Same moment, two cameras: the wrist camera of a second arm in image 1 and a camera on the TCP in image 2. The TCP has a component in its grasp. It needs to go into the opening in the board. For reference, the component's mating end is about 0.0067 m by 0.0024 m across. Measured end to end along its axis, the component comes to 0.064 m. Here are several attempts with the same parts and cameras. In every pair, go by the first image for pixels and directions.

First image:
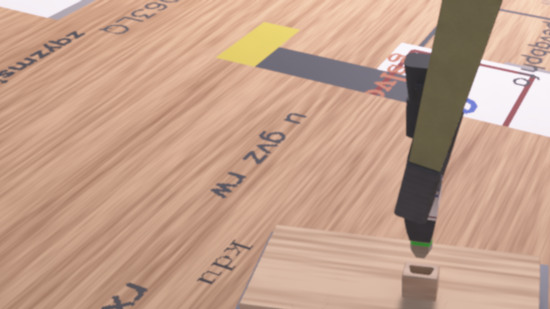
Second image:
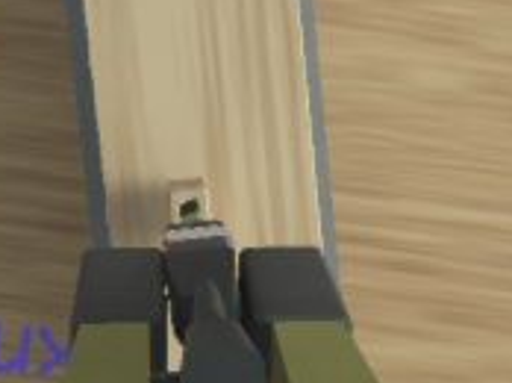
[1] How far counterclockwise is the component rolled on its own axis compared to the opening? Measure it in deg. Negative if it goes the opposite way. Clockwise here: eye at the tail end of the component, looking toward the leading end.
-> 0.0
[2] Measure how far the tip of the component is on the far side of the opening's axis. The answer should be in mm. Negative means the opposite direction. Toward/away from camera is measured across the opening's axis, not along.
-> 0
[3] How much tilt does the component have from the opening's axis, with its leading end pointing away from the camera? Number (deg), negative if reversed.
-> -0.1

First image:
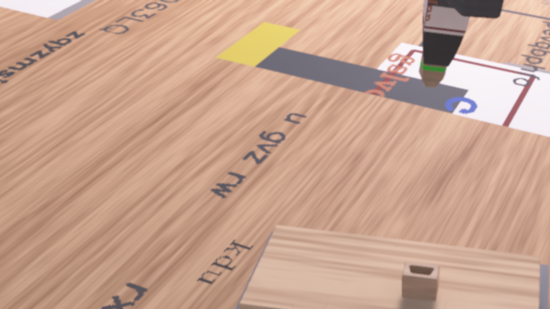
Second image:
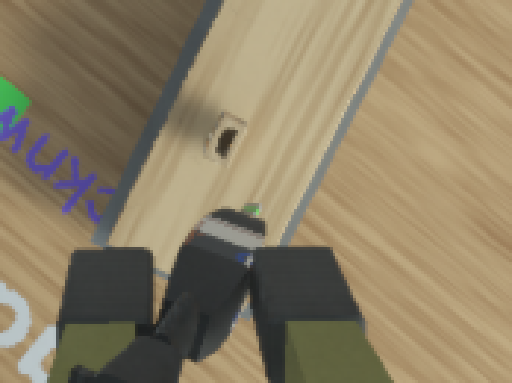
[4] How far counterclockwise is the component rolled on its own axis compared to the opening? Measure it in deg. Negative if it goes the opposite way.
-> 10.1
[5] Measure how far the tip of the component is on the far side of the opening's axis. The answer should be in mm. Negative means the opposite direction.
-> 4
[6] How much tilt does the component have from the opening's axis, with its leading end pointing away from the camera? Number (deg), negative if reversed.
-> 10.8

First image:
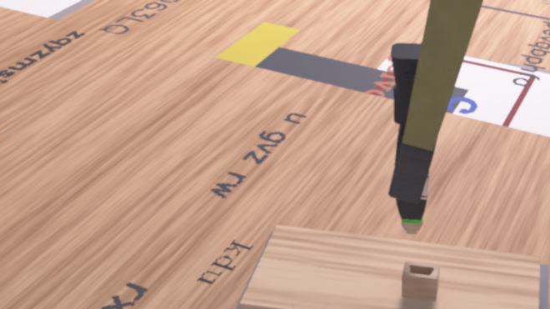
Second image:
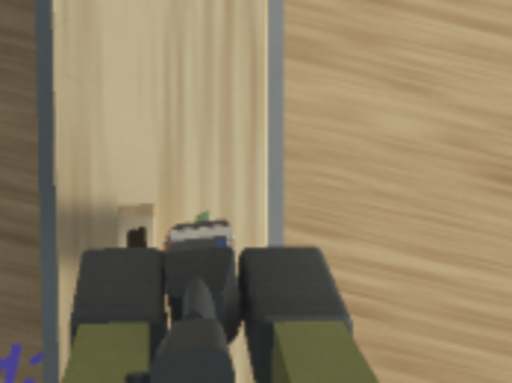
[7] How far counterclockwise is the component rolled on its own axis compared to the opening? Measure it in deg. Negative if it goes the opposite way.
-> 6.1
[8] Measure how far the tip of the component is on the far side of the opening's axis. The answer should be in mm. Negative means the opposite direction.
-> 12
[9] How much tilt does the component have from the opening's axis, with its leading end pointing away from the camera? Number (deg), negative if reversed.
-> 4.1
